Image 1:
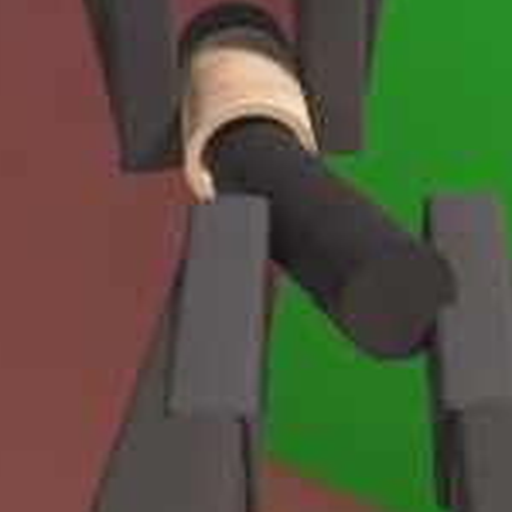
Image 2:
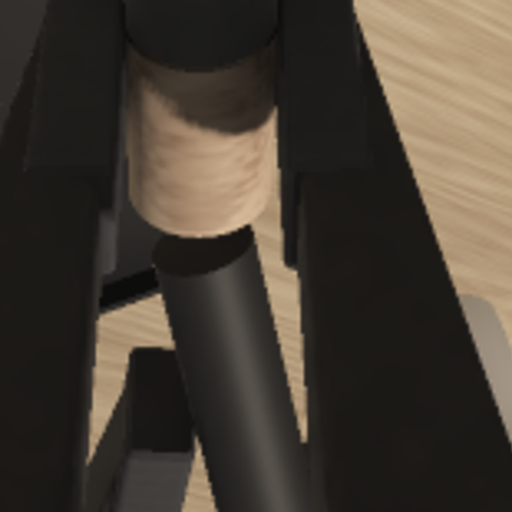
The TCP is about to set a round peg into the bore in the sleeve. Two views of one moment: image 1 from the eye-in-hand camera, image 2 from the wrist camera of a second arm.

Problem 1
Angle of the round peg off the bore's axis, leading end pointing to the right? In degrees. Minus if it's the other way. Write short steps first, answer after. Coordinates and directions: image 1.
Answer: Leading end at (258, 171)
30 mm back along its center line: (378, 281)
If it were straight, that would be at (295, 373)
The difference has a component of 97.6 px to the right
At about 13.71 px/mm, that's 97.6 / 13.71 = 7.1 mm
Its tail end leans asin(7.1 / 30) = 14° that way, so its leading end points to the left
Answer: -14
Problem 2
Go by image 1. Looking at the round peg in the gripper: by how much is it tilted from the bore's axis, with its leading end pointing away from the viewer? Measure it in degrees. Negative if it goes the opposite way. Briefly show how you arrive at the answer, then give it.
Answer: Leading end at (258, 171)
30 mm back along its center line: (378, 281)
If it were straight, that would be at (295, 373)
The difference has a component of 60.7 px toward the viewer
At about 11.29 px/mm, that's 60.7 / 11.29 = 5.4 mm
Its tail end leans asin(5.4 / 30) = 10° that way, so its leading end points away from the viewer
Answer: +10
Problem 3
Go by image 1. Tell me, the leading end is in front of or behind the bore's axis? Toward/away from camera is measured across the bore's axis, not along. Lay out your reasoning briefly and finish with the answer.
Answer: Image 1: leading end at (258, 171), bore at (251, 160)
Image 2: leading end at (202, 244), bore at (200, 184)
Let g be the gap along the axis, d the offset away from image 1's camera, and s the offset to the right in image 1
s ≈ 0.4 mm
In image 1 it looks 1.1 mm out along the axis: 0.49 g + 0.87 d = 1.1
In image 2 it looks 4.9 mm out along the axis: 0.73 g - 0.68 d + 0.08 s = 4.9
Solving: g = 5.1 mm, d = -1.6 mm
Answer: in front
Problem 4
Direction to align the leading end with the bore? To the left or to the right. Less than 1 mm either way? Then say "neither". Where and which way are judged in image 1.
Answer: neither
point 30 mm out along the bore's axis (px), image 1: (285, 351)
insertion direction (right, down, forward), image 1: [-0.22, -0.36, 0.91]
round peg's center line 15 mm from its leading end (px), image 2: (238, 391)
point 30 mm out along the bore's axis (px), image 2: (199, 429)
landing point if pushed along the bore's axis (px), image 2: (203, 198)
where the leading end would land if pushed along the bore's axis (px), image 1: (253, 144)
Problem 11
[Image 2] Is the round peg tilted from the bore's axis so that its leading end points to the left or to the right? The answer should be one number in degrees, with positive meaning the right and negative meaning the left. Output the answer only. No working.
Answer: -12
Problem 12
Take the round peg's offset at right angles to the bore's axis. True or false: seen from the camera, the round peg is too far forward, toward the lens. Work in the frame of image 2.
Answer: True
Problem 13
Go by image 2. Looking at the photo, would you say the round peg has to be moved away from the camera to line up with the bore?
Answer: Yes
